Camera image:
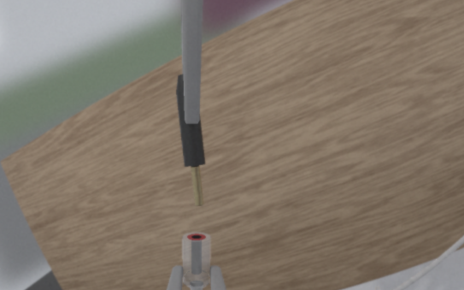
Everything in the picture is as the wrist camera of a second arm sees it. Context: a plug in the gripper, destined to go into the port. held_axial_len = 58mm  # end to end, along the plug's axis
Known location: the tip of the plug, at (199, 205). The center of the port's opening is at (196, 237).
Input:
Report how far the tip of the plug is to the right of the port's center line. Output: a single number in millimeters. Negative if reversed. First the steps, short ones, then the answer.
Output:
Tip at (199, 205), port at (196, 237)
Gap along the axis ≈ 14.8 mm
Pushed straight in, it lands at (199, 236)
Its miss has a component of 3.0 px right
Scale that way ≈ 2.21 px/mm
Offset = 3.0 / 2.21 = 1.4 mm
So: +1.4
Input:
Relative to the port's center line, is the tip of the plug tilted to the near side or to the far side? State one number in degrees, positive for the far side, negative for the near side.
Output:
-6
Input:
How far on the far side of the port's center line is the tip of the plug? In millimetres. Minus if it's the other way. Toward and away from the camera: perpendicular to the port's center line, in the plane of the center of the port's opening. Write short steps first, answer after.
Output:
Tip at (199, 205), port at (196, 237)
Gap along the axis ≈ 14.8 mm
Pushed straight in, it lands at (199, 236)
Its miss has a component of 0.2 px to the far side
Scale that way ≈ 0.78 px/mm
Offset = 0.2 / 0.78 = 0.3 mm
So: +0.3
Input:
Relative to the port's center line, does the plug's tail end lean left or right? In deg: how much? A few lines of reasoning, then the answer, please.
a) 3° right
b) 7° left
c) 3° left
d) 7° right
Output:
Tip at (199, 205)
30 mm back along its center line: (191, 138)
If it were straight, that would be at (199, 137)
The difference has a component of 7.9 px left
At about 2.31 px/mm, that's 7.9 / 2.31 = 3.4 mm
Its tail end leans asin(3.4 / 30) = 7° that way, so its tip points right
So: b
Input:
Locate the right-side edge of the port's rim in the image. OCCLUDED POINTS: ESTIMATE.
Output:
(201, 237)
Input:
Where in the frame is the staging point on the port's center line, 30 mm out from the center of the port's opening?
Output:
(196, 172)
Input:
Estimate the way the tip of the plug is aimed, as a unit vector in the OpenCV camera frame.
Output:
[0.11, 0.99, 0.01]
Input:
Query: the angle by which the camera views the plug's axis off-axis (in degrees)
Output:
80°
